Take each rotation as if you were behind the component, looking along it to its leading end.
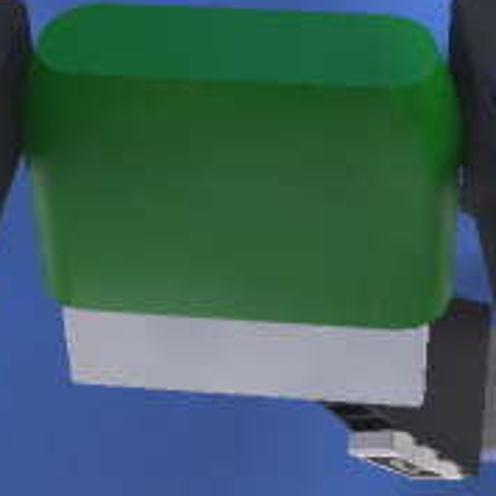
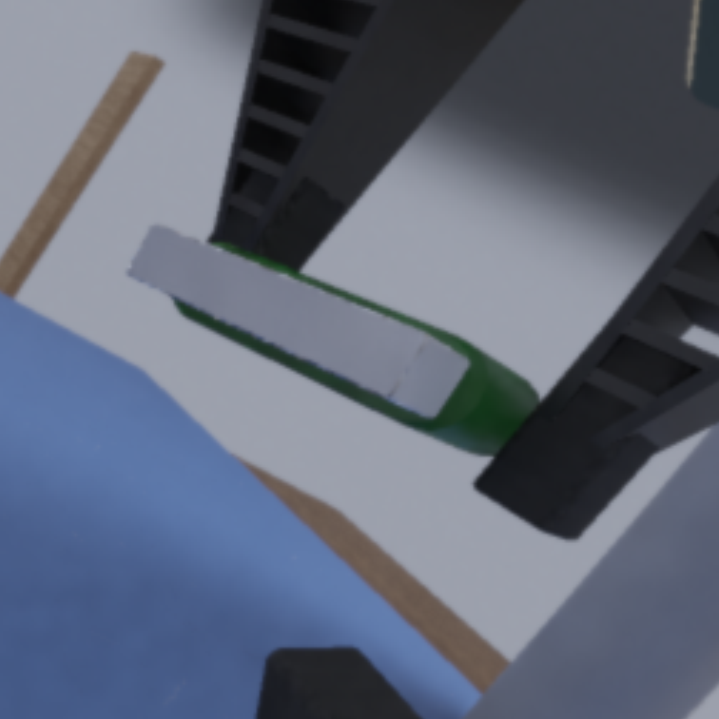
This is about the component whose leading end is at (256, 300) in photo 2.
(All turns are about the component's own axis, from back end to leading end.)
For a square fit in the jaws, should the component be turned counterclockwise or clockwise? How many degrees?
5 degrees counterclockwise

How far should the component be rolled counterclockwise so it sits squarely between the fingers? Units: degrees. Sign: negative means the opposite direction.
5
